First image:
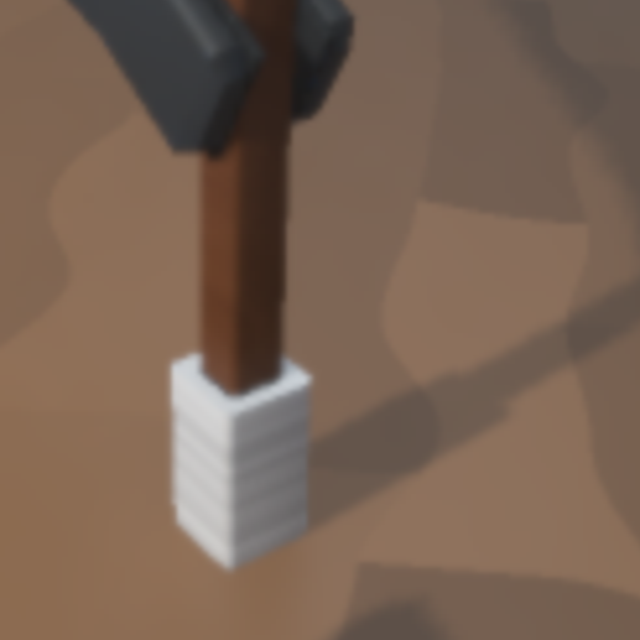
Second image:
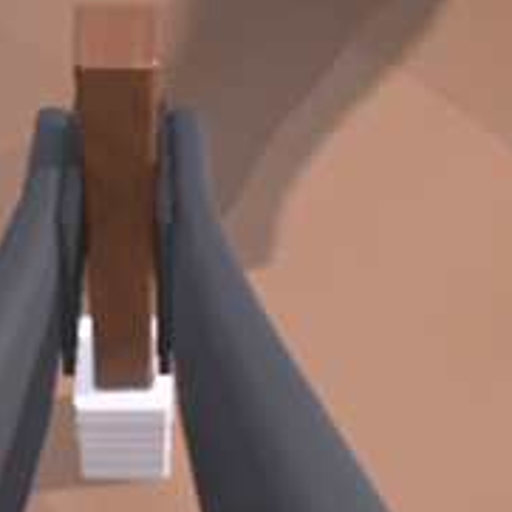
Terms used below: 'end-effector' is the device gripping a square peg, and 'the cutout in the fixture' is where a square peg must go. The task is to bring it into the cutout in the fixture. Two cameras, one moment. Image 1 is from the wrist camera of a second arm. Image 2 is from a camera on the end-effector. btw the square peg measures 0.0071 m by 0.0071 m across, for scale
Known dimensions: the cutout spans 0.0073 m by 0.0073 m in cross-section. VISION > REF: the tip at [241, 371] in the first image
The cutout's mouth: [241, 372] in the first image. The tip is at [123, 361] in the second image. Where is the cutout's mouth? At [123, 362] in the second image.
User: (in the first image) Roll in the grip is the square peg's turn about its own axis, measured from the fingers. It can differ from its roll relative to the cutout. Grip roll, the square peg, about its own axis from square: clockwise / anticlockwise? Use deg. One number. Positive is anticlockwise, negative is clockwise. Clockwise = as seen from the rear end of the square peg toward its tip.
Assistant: 0
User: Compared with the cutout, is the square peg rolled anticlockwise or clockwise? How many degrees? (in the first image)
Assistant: 0°
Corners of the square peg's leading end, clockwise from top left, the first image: [196, 366], [248, 346], [285, 376], [233, 398]
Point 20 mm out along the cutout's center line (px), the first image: [243, 216]
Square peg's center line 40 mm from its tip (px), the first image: [246, 38]
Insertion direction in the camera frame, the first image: [-0.08, 0.81, 0.58]
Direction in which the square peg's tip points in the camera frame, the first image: [-0.08, 0.81, 0.58]
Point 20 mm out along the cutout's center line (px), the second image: [121, 281]
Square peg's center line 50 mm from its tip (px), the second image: [117, 120]
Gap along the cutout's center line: 0.1 mm
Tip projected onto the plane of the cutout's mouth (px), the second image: [123, 362]
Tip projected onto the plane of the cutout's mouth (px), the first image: [241, 372]
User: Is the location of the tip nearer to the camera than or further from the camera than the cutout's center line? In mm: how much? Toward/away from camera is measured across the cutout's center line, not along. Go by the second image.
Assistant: 0.0 mm
